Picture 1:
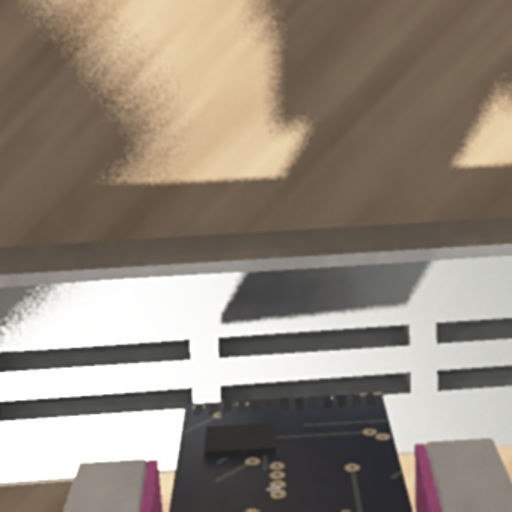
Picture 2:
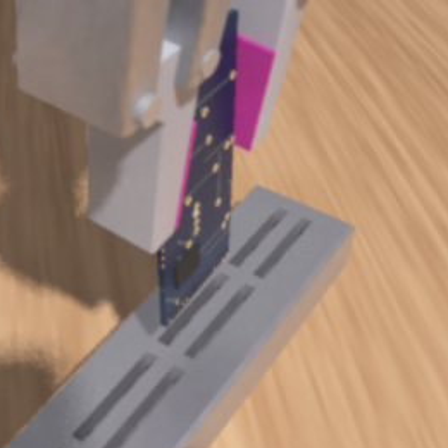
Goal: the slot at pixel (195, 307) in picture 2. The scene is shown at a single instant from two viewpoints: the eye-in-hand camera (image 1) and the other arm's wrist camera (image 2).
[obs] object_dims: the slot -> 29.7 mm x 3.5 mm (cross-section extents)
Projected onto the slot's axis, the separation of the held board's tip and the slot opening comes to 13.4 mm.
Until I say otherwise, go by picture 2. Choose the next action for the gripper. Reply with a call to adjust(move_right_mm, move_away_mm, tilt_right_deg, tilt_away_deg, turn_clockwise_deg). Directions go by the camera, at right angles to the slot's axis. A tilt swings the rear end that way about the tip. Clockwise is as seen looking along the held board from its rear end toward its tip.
adjust(0.0, 6.8, 2, 3, 1)
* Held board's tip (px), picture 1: (284,402)
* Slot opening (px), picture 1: (314,341)
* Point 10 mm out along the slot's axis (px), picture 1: (321,367)
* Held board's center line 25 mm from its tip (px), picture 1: (288,492)
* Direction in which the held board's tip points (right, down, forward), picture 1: [-0.02, -0.12, 0.99]
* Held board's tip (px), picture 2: (196,288)
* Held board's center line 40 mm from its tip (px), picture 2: (196,152)
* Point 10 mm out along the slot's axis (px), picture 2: (196,278)
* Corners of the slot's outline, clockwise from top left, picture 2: (219,271), (230,276), (168,346), (156,340)
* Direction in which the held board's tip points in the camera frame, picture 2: [0.03, 0.55, 0.83]
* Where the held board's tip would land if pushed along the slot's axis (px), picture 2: (194,326)
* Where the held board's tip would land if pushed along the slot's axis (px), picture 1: (277,365)
